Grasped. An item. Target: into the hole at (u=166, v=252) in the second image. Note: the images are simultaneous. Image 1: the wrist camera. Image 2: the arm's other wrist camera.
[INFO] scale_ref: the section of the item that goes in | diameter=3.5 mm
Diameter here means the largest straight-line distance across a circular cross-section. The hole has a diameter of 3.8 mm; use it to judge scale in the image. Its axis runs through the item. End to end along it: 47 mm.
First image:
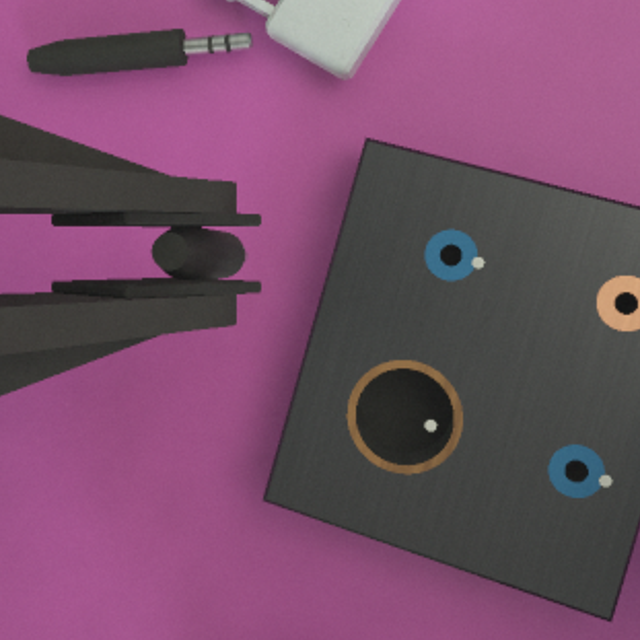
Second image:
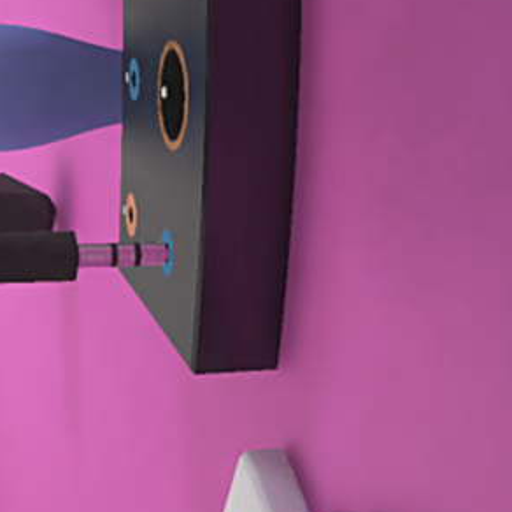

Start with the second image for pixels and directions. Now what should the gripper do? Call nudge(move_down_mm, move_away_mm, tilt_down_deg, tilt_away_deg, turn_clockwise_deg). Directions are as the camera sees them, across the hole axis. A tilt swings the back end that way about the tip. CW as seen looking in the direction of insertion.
nudge(-0.1, 35.8, 0, 0, 0)
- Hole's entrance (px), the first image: (451, 255)
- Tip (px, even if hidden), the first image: (238, 255)
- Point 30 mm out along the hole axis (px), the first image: (454, 252)
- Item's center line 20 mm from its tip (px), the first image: (214, 254)
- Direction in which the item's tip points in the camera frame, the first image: [0.23, 0.03, 0.97]
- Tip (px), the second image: (166, 253)
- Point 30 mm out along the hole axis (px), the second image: (9, 257)
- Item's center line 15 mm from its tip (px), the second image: (67, 256)
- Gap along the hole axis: 10.0 mm
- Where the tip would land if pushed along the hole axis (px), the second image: (229, 251)
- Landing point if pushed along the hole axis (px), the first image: (249, 256)
